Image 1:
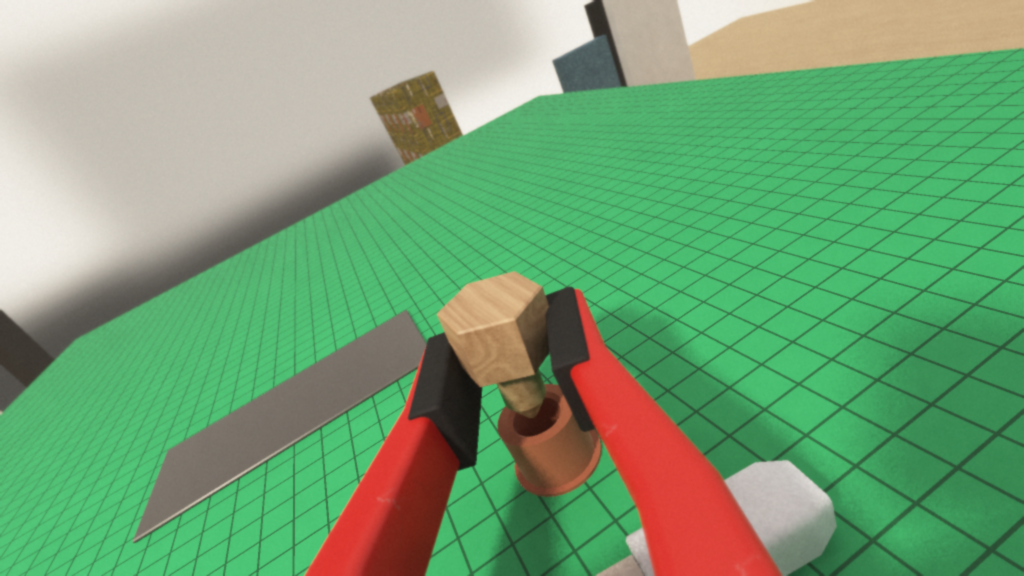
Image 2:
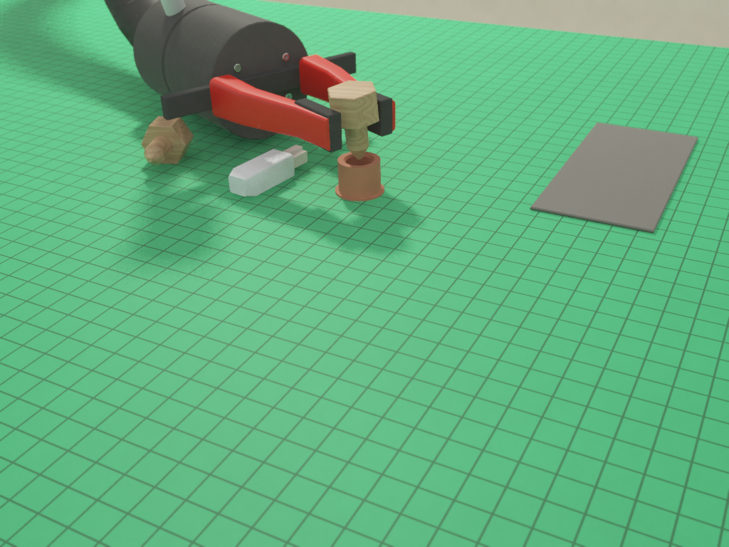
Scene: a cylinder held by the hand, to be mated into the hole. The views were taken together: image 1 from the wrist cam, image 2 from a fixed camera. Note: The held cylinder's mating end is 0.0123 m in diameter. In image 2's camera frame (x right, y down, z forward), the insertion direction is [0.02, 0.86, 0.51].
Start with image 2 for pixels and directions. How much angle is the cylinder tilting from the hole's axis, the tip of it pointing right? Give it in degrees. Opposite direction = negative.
+5
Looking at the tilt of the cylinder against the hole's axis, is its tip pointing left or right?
Right
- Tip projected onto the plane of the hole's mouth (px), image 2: (359, 158)
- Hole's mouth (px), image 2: (359, 159)
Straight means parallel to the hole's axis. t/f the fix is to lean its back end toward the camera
false
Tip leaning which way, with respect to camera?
Away from the camera.
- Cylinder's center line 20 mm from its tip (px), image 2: (355, 124)
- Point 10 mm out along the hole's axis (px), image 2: (358, 142)
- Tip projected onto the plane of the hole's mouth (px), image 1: (532, 415)
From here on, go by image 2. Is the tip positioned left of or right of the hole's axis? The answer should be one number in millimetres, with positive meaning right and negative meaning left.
0
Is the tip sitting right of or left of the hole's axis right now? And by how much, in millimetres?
0 mm
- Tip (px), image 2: (359, 158)
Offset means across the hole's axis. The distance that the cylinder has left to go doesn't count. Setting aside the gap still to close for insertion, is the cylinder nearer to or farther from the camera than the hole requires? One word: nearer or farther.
farther
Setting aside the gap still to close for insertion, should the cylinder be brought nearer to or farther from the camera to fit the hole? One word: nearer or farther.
nearer
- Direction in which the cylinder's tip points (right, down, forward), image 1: [0.30, 0.84, 0.46]
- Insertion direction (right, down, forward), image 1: [0.39, 0.81, 0.44]
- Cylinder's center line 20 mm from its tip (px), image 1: (511, 360)
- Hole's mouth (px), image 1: (534, 413)
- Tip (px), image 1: (532, 414)
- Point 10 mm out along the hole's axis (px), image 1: (521, 388)
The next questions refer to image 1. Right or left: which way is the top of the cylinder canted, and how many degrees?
Right, 6 degrees
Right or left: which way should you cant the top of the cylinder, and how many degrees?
Left, 6 degrees
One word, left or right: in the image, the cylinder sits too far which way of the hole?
left
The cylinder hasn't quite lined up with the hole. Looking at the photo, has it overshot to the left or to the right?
It has overshot to the left.
